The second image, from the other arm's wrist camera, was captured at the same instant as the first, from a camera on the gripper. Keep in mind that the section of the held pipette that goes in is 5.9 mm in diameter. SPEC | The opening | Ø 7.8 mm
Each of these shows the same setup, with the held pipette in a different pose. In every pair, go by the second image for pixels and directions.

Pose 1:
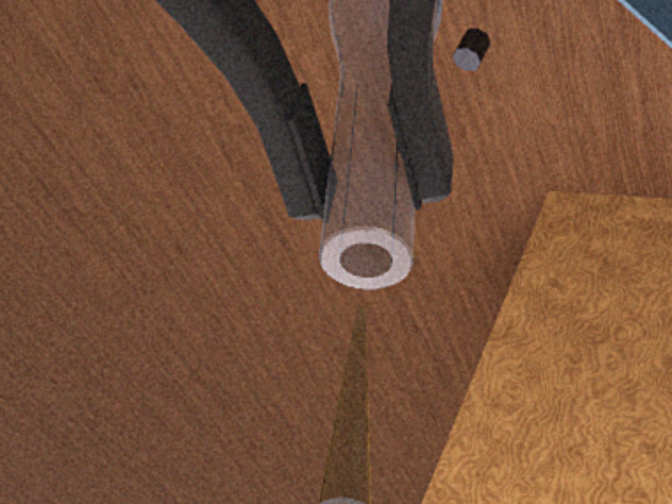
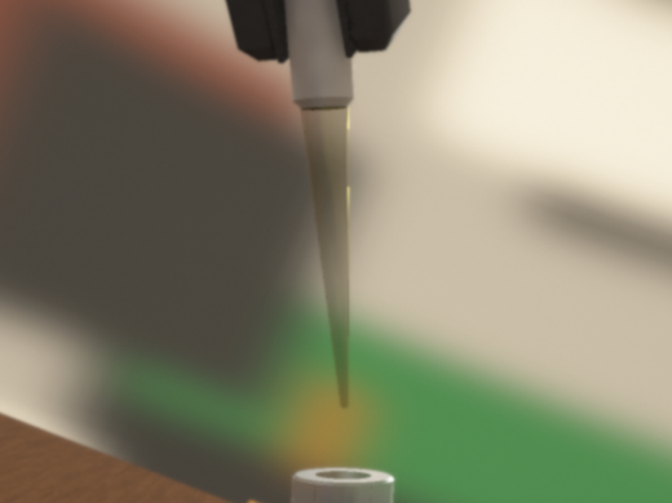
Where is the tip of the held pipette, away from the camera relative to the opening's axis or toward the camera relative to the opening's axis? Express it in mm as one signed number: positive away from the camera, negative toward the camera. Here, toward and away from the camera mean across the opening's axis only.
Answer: -1
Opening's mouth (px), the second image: (343, 474)
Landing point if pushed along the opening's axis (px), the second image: (342, 475)
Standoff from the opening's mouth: 9 mm

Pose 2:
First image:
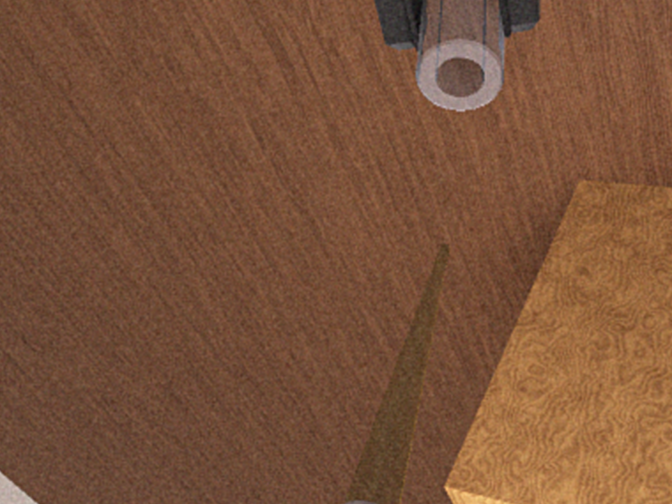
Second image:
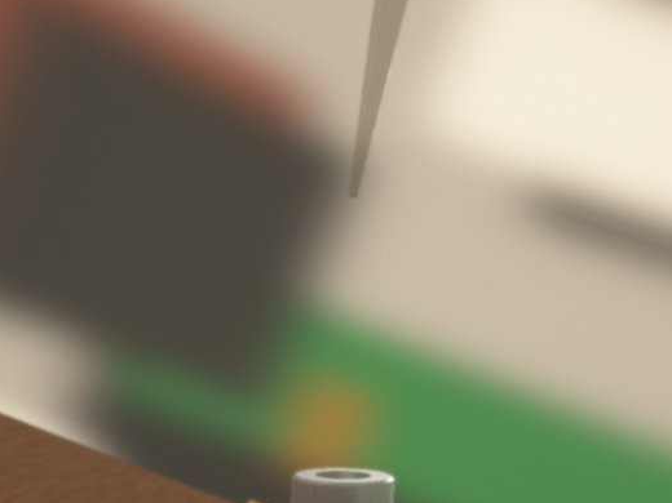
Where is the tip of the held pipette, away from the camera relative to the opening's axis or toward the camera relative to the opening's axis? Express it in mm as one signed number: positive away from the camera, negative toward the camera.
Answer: -3
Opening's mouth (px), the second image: (343, 474)
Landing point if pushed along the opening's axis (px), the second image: (343, 477)
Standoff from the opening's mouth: 38 mm
